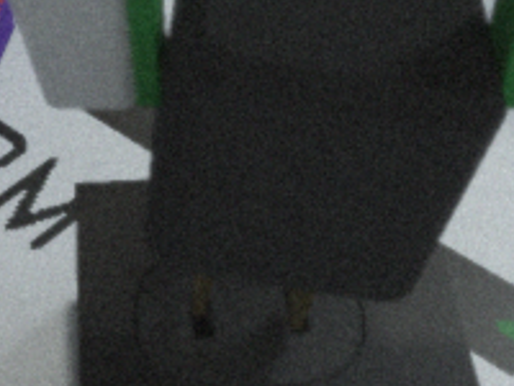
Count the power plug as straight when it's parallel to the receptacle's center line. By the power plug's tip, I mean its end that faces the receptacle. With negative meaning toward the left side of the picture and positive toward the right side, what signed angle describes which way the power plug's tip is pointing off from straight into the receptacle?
-9°
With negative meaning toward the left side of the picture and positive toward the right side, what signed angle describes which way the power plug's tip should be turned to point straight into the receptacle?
+9°
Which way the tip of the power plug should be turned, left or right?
It should be turned to the right.
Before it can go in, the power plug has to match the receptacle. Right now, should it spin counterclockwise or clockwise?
counterclockwise
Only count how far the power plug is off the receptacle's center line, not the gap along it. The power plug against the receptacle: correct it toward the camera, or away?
away
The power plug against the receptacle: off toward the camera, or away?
toward the camera
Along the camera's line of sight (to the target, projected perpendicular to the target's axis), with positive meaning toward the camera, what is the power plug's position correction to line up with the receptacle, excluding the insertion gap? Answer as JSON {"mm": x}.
{"mm": -0.9}
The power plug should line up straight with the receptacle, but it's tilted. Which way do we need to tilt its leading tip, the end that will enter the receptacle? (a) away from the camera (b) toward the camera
a
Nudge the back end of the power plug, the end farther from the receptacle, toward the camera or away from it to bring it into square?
Toward the camera
